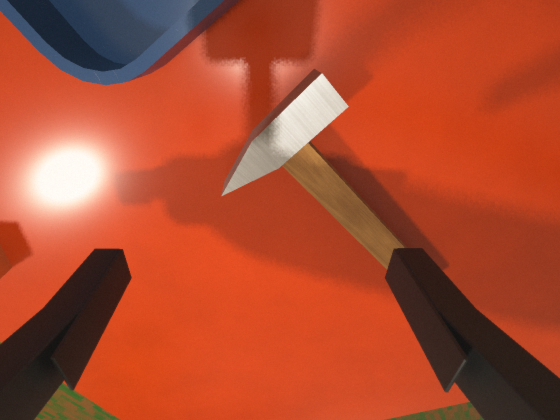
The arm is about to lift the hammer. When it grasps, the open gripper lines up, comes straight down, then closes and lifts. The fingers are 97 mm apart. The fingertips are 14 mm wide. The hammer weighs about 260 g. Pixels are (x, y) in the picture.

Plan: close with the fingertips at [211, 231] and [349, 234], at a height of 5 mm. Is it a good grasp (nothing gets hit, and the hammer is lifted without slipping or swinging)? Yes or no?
No
